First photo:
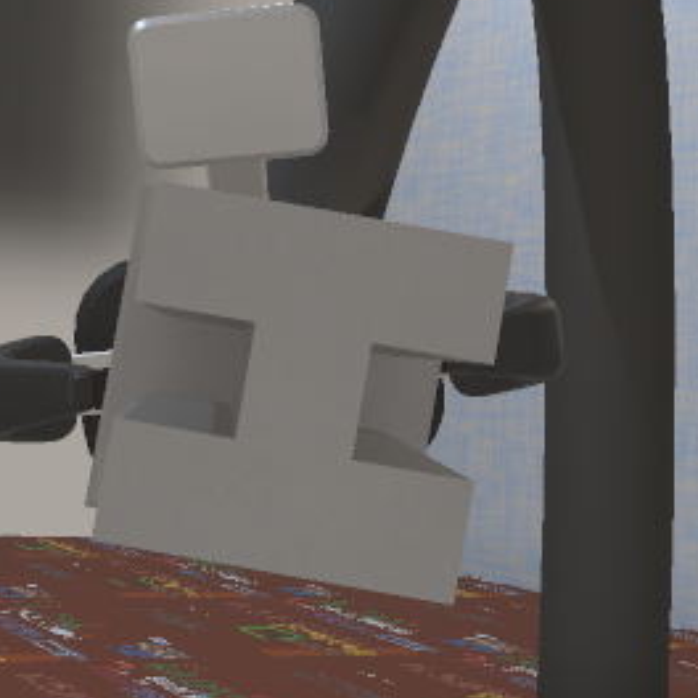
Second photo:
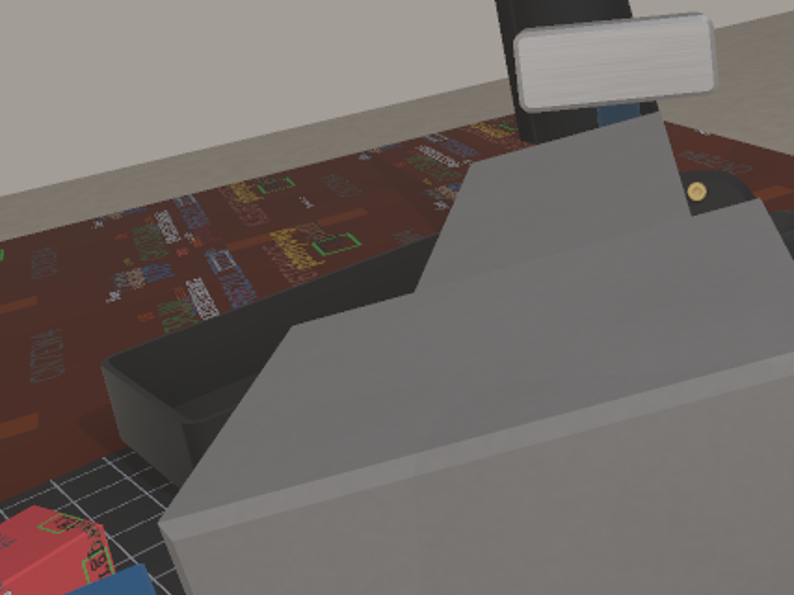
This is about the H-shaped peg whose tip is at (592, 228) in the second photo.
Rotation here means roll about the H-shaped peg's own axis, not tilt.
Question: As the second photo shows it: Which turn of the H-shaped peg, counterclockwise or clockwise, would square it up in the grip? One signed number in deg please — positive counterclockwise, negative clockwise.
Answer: -16.0
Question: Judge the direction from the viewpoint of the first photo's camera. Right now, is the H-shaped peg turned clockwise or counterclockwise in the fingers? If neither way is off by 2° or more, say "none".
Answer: Clockwise
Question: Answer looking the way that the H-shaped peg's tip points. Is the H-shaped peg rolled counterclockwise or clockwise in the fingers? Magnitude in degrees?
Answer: Counterclockwise, 16.0°
